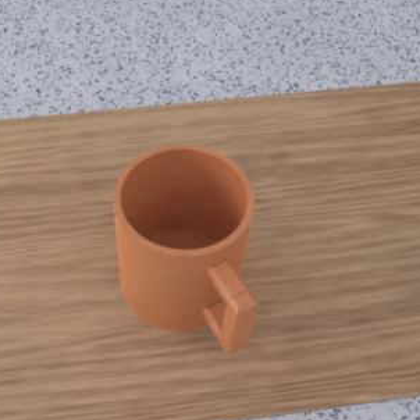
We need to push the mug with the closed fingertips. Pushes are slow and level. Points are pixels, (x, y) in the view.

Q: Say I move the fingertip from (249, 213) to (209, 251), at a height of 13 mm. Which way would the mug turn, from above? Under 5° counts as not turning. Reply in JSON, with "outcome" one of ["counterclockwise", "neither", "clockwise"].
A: {"outcome": "neither"}
